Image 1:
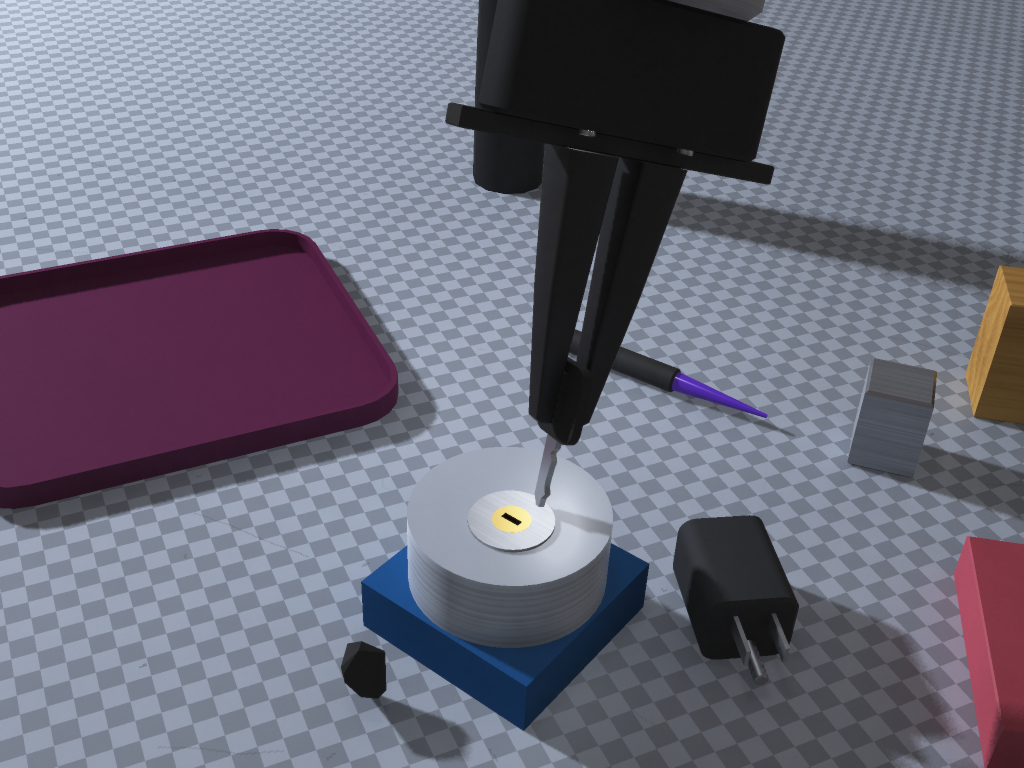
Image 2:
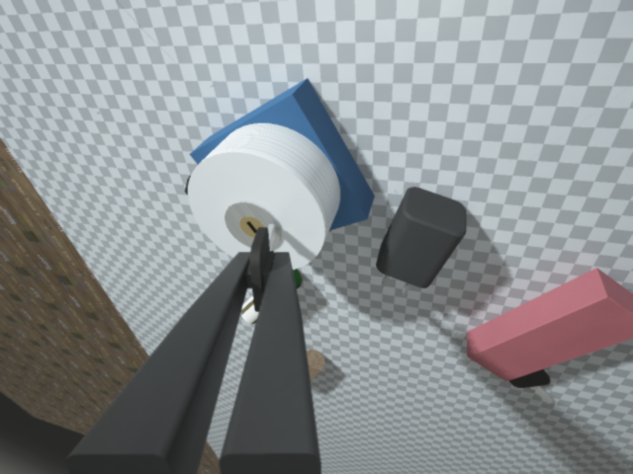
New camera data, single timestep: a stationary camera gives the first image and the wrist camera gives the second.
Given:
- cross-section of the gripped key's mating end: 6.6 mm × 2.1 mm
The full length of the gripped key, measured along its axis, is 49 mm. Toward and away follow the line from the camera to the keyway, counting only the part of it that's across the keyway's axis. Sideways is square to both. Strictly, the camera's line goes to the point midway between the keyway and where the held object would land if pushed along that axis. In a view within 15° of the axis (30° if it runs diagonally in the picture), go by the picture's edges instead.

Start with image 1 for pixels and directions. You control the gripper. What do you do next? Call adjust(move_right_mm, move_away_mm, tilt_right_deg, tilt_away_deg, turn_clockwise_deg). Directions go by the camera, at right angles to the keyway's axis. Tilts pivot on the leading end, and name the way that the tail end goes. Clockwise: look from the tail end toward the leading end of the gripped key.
adjust(-8.8, -6.4, -9, -22, -30)
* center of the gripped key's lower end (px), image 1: [539, 505]
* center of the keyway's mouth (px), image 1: [511, 519]
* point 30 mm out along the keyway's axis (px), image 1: [515, 445]
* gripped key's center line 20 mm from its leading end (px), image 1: [552, 447]
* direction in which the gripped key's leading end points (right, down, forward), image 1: [-0.20, 0.95, 0.24]
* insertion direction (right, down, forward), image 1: [-0.04, 0.81, 0.59]
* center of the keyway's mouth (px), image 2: [252, 227]
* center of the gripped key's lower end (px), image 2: [272, 228]
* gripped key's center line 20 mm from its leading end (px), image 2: [267, 248]
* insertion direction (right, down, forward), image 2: [0.29, -0.64, 0.72]
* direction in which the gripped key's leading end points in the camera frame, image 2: [0.00, -0.42, 0.91]
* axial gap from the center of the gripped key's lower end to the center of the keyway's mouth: 0.7 mm
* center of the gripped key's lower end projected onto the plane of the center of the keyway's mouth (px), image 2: [273, 227]
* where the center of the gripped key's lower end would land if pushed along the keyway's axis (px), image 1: [539, 507]
